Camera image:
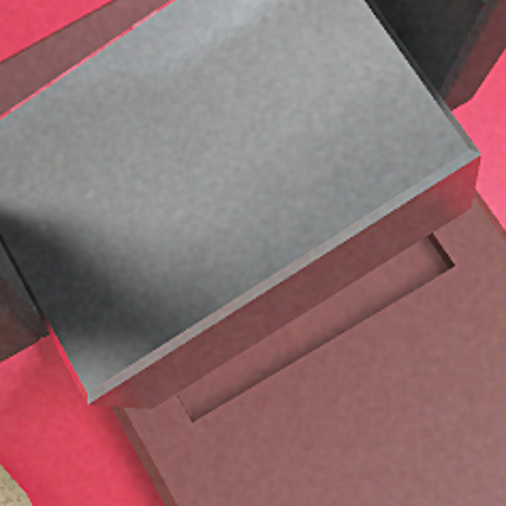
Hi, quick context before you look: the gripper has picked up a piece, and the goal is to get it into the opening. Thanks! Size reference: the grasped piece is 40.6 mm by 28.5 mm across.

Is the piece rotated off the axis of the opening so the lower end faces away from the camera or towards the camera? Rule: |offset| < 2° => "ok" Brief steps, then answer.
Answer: Lower end at [242, 205]
20 mm back along its center line: [199, 153]
If it were straight, that would be at [232, 131]
The difference has a component of 16.6 px towards the camera
At about 10.21 px/mm, that's 16.6 / 10.21 = 1.6 mm
Its top leans asin(1.6 / 20) = 5° that way, so its lower end points away from the camera
Final answer: away
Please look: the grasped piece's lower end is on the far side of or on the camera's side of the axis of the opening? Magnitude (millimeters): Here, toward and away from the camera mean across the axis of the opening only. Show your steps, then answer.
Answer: Lower end at [242, 205], opening at [269, 253]
Gap along the axis ≈ 25.0 mm
Pushed straight in, it lands at [251, 265]
Its miss has a component of 10.1 px towards the camera
Scale that way ≈ 6.93 px/mm
Offset = 10.1 / 6.93 = 1.5 mm
Final answer: camera's side, 1.5 mm
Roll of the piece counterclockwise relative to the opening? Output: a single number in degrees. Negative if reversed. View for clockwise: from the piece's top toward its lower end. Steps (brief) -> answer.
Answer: Across its lower end, its midline runs from [98, 298] to [392, 108]
Matched to the opening, that would run from [99, 299] to [391, 107]
So it's rolled about 0°
Final answer: 0
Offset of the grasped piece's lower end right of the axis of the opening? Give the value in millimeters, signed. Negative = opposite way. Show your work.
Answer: Lower end at [242, 205], opening at [269, 253]
Gap along the axis ≈ 25.0 mm
Pushed straight in, it lands at [251, 265]
Its miss has a component of 19.4 px left
Scale that way ≈ 7.22 px/mm
Offset = 19.4 / 7.22 = 2.7 mm
Final answer: -2.7
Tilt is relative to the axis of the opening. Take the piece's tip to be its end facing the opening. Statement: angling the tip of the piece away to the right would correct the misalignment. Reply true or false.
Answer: false
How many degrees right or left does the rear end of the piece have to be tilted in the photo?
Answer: 9° right.
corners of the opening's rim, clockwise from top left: [88, 242], [340, 97], [455, 265], [192, 422]
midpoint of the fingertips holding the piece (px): [212, 177]
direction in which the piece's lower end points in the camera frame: [0.21, 0.15, 0.97]
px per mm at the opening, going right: 7.2
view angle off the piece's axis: 18°
